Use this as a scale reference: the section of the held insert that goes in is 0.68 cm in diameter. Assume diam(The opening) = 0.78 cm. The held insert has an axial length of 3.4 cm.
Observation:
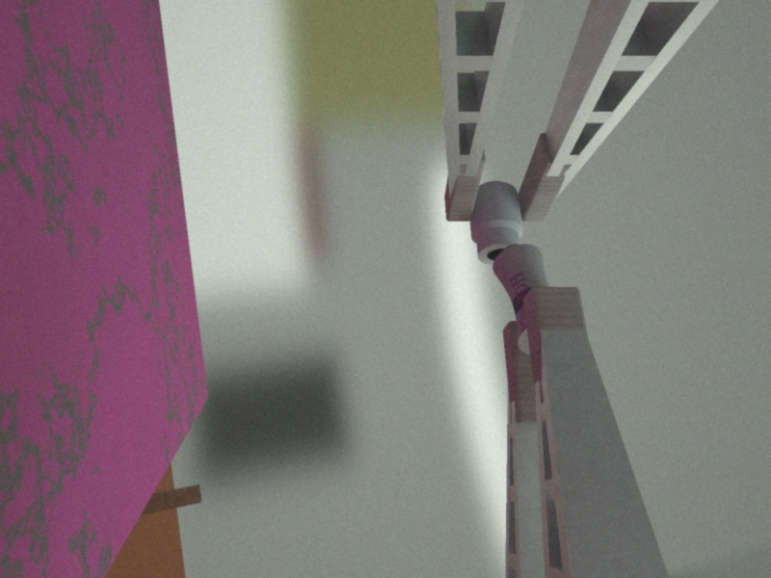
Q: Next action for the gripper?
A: Swing the held insert's tail end 9° left and 17° to the far side, pivoting on its tip. Move the held insert 4.2 mm left and 4.4 mm to the far side. Then guide it straight in.
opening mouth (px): (499, 254)
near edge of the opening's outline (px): (498, 248)
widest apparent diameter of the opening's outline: 25 px
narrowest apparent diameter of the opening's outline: 12 px
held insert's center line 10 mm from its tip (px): (522, 274)
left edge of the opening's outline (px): (486, 256)
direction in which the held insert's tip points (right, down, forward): [-0.06, -0.70, 0.71]
